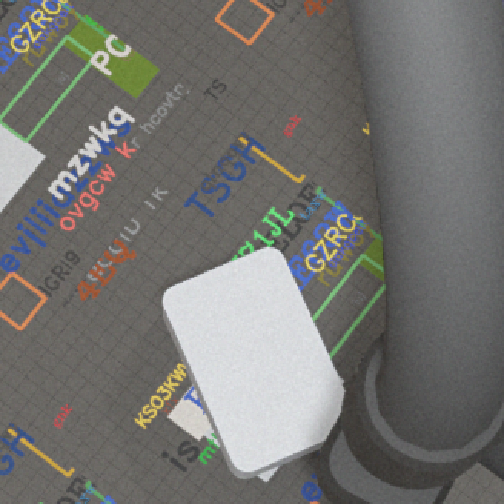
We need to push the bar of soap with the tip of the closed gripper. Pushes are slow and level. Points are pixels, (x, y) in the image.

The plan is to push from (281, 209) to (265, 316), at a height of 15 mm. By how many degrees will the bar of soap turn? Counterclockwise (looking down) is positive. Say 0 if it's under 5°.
0
